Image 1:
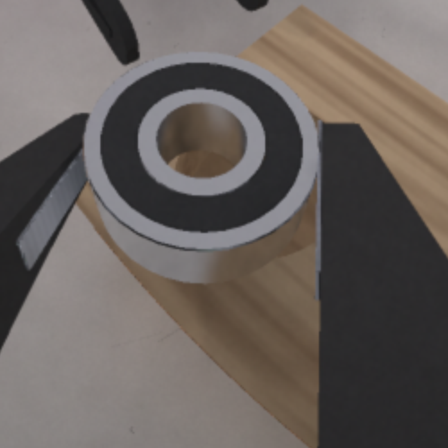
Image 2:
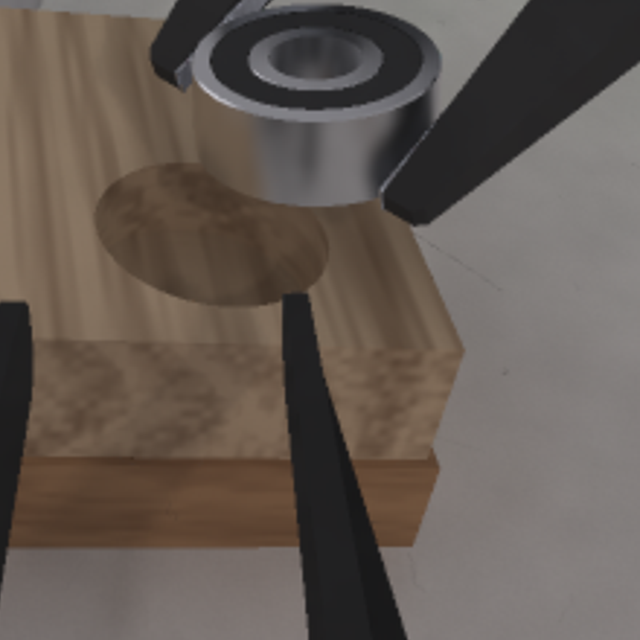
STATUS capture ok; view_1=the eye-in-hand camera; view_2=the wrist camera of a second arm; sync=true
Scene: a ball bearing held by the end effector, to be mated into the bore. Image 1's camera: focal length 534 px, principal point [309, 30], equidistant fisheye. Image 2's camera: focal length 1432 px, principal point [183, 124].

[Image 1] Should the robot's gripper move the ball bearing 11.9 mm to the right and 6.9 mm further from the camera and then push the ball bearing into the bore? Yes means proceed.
No. Tilt the ball bearing's rear end 12° to the left and 2° nearer to the camera, pivoting on its lower end. Then make that move, and push it straight in.
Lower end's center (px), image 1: [200, 183]
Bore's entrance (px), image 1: [260, 174]
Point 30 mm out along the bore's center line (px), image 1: [245, 101]
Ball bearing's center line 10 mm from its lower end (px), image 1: [201, 154]
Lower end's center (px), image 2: [315, 139]
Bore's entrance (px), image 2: [212, 229]
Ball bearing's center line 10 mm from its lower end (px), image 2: [315, 84]
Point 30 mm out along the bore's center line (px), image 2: [245, 73]
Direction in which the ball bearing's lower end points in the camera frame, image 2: [0.05, 0.86, 0.51]
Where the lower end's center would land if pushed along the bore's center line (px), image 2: [292, 231]
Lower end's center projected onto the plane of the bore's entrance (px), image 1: [216, 218]
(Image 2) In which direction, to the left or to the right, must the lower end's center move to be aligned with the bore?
Left
